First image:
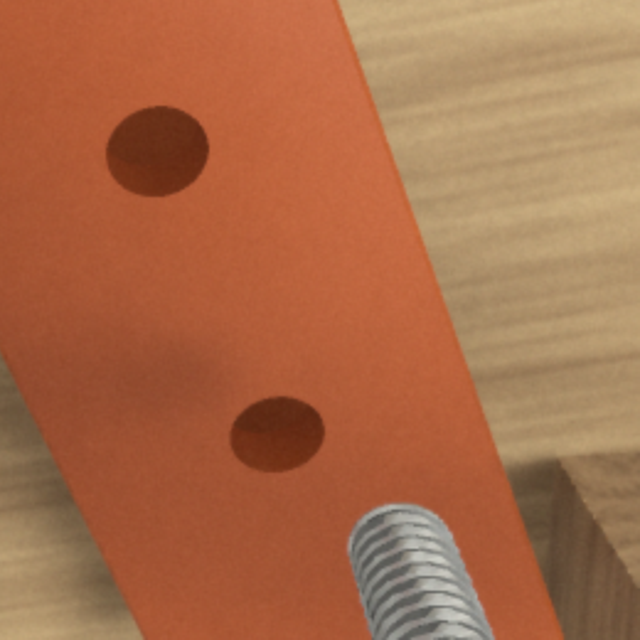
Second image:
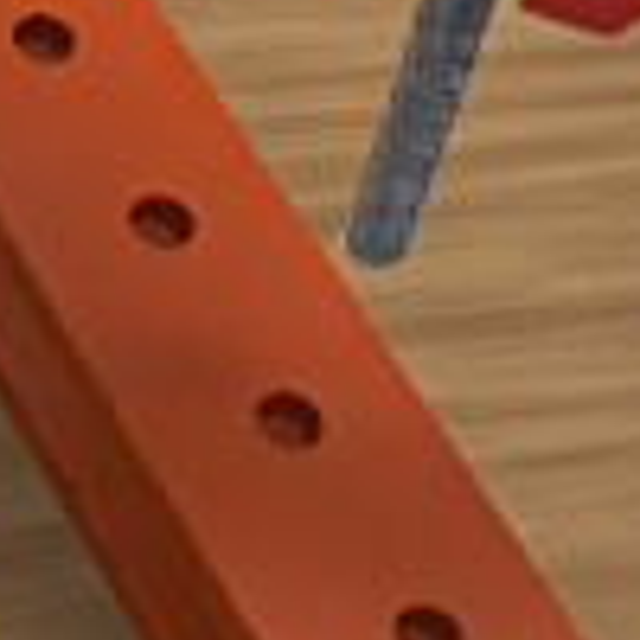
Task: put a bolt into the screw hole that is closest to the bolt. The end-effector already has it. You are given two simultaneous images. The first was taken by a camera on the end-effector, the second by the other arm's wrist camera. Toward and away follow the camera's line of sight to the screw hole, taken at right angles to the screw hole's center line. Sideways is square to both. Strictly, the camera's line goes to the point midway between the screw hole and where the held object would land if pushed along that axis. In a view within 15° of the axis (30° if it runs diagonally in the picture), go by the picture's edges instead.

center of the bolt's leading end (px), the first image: [399, 544]
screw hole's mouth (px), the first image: [277, 435]
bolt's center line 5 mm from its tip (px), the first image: [417, 597]
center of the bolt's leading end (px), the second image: [373, 246]
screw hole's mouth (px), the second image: [289, 420]
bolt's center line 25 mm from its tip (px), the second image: [442, 42]
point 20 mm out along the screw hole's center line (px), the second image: [368, 306]
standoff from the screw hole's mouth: 19 mm
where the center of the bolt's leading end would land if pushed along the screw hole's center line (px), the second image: [298, 358]
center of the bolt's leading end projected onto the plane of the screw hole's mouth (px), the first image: [314, 349]
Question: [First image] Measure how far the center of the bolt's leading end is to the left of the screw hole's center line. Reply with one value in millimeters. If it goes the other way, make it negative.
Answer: -5
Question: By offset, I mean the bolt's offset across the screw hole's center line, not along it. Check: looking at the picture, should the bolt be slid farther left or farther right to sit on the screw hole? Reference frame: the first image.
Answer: Farther left
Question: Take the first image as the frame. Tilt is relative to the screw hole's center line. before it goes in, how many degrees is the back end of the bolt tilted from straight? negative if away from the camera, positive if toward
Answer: +10°
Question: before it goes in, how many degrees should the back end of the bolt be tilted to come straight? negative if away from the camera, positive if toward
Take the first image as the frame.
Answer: -10°
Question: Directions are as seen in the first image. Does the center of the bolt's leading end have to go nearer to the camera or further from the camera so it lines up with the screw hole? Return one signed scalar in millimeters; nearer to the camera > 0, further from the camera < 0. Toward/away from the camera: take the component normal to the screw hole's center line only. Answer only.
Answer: -6
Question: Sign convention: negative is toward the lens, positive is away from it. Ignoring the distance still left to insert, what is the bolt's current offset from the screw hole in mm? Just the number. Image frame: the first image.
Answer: -6
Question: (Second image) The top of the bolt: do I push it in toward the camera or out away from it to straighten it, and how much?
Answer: In toward the camera, 3 degrees
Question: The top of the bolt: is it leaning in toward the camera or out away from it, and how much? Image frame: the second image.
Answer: Out away from the camera, 3 degrees
